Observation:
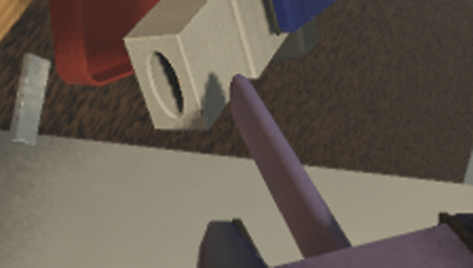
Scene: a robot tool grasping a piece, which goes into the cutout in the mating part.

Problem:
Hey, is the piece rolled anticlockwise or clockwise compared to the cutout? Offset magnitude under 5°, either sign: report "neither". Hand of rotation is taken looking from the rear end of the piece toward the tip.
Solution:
neither
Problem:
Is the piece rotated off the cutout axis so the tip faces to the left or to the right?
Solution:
Left
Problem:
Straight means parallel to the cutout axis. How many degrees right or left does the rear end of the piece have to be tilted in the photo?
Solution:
21° left.
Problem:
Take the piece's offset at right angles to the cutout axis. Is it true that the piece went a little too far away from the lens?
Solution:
No
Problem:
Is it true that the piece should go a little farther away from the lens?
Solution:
Yes
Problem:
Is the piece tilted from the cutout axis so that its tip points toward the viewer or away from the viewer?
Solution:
Away
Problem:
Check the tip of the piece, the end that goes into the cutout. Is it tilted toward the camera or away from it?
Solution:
Away from it
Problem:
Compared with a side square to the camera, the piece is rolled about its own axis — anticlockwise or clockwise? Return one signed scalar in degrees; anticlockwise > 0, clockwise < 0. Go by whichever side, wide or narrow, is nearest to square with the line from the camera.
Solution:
-13
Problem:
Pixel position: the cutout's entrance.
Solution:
(165, 85)
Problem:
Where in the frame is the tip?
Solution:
(245, 108)
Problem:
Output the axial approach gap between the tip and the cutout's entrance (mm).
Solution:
2.0 mm
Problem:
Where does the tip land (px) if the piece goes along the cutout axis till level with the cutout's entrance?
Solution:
(249, 102)
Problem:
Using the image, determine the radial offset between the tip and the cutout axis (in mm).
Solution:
16.6 mm
